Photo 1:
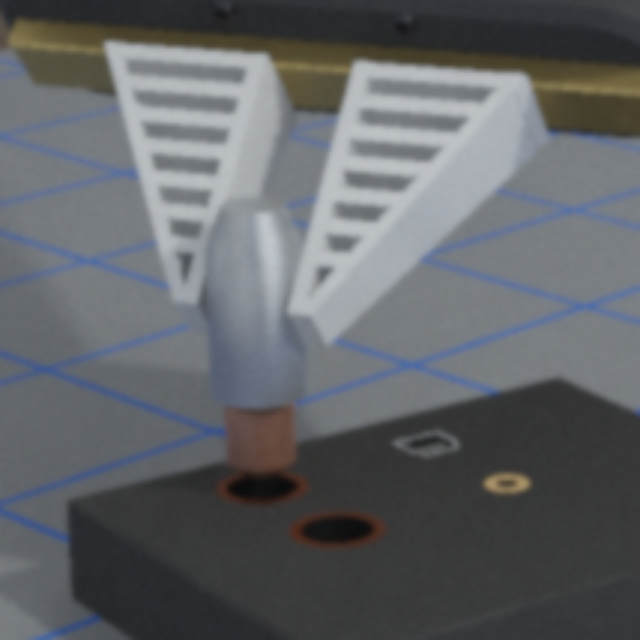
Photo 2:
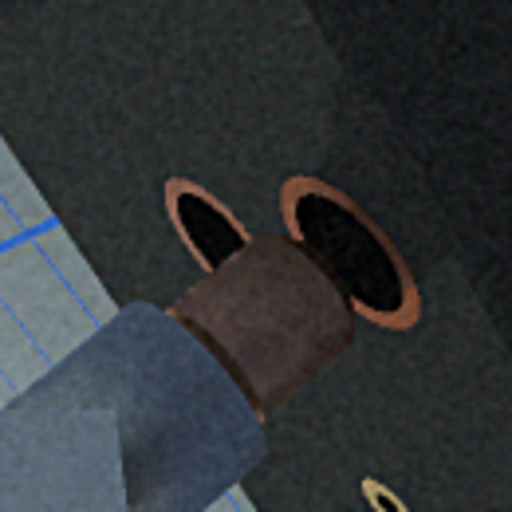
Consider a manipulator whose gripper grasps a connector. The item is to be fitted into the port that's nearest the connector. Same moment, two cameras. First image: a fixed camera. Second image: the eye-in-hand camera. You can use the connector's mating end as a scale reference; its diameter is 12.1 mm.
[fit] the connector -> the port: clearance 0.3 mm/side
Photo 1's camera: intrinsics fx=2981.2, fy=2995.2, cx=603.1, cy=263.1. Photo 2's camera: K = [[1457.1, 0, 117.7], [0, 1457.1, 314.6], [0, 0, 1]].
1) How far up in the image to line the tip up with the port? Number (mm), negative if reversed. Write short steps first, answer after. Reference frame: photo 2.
Tip at [317, 278], port at [348, 253]
Gap along the axis ≈ 3.6 mm
Pushed straight in, it lands at [347, 252]
Its miss has a component of 1.0 px up in the image
Scale that way ≈ 11.83 px/mm
Offset = 1.0 / 11.83 = 0.1 mm
=> -0.1
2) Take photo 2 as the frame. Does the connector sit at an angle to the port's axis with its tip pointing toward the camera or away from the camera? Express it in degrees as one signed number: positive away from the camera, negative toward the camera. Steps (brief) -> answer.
If it were straight, the connector would be seen about 68° from end-on
It's seen about 68° from end-on
Its back end leans 68 - 68 = 0°
=> 0
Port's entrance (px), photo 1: [262, 487]
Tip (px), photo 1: [261, 468]
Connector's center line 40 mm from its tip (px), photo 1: [253, 247]
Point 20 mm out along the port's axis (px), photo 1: [259, 378]
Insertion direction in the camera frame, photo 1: [0.00, 0.95, 0.30]
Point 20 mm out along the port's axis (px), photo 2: [174, 401]
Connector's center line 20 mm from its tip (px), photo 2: [140, 428]
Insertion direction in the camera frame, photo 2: [0.75, -0.61, 0.26]
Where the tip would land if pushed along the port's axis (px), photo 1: [262, 487]
